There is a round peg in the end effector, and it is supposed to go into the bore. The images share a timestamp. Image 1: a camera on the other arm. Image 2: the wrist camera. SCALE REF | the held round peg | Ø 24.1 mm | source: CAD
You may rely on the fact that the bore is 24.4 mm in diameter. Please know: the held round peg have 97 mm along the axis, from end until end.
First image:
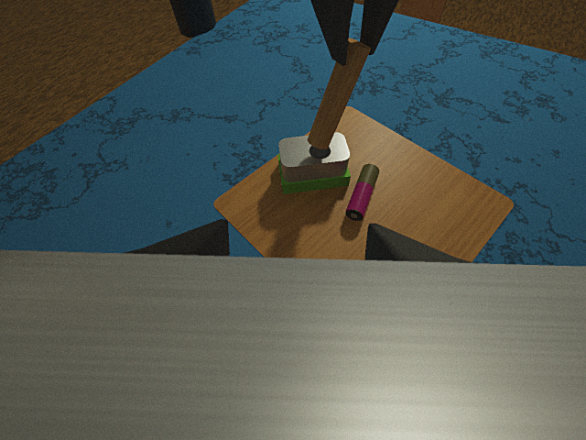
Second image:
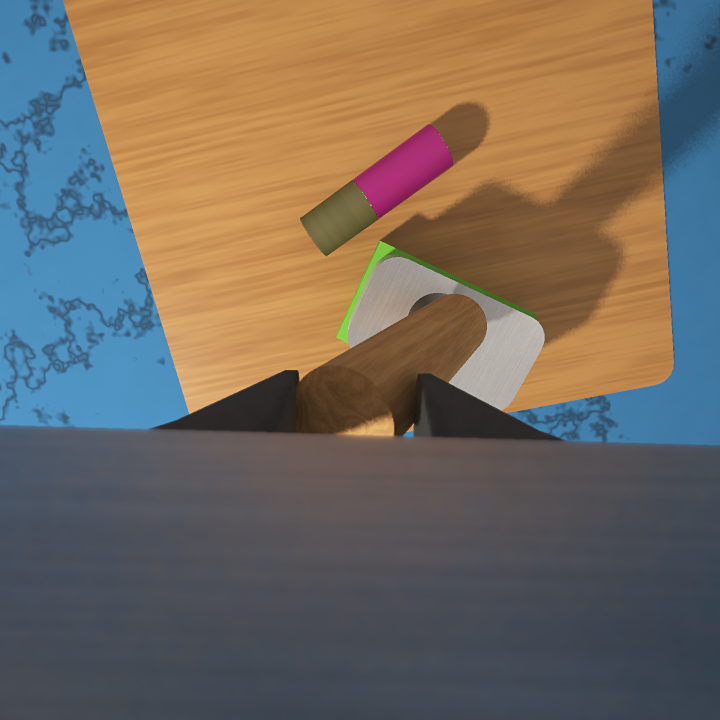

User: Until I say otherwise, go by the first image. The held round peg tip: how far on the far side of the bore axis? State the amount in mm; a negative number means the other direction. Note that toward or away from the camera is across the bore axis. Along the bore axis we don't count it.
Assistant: -4.0

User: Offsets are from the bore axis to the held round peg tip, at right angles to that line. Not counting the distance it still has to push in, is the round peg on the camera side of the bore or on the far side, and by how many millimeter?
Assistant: On the camera side, 4.0 mm.

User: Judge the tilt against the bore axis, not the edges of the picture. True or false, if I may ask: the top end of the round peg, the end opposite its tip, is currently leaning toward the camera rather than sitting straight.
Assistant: False

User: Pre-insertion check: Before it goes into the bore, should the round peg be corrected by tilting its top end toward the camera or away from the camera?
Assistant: Its top end should be tilted 17° toward the camera.

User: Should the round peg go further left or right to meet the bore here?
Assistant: right

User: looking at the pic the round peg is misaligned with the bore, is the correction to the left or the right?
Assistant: to the right

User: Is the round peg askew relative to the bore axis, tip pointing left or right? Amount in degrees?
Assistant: left, 17°

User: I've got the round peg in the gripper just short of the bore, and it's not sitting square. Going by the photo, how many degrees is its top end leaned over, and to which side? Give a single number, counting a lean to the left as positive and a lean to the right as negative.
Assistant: -17°
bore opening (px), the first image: [319, 150]
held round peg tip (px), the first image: [318, 142]
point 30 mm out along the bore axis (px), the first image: [321, 130]
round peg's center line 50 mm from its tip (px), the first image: [336, 97]
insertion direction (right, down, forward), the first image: [0.03, 0.53, 0.85]
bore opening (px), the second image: [436, 322]
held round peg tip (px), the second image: [454, 325]
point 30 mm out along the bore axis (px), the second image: [449, 336]
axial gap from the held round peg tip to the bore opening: 16.0 mm
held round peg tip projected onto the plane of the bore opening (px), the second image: [447, 318]
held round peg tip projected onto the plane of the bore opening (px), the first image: [317, 153]

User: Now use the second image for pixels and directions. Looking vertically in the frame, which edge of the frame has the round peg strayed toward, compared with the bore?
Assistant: The top edge

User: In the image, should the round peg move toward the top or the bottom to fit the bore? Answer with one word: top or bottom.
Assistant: bottom
